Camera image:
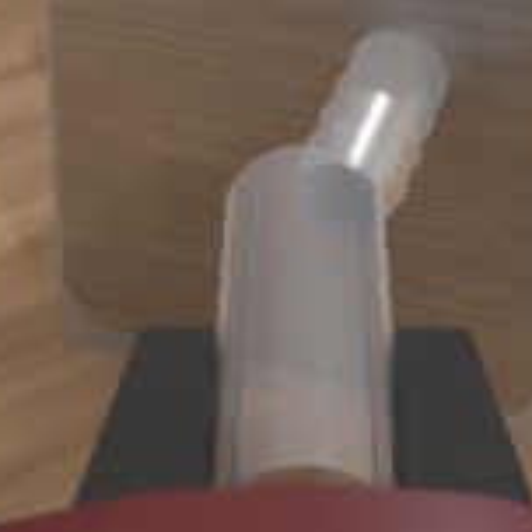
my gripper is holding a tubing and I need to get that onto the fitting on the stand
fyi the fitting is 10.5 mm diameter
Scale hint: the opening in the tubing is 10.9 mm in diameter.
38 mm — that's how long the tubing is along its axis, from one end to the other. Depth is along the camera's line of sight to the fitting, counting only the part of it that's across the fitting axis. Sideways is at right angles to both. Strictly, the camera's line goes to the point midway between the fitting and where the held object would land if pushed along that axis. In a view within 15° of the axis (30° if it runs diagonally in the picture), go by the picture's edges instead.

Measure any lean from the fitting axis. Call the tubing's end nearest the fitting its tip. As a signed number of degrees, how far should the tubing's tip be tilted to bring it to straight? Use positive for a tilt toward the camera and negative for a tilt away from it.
+7°
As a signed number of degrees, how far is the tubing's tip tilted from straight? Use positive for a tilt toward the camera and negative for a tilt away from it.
-7°
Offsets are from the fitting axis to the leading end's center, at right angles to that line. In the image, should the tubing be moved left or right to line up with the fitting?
Right
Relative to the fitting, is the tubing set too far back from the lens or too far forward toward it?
Too far back from the lens, 1.0 mm.
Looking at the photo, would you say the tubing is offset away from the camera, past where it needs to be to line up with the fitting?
Yes
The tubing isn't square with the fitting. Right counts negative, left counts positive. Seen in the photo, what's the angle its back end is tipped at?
-16°
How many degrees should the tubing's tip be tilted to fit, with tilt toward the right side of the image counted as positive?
16°
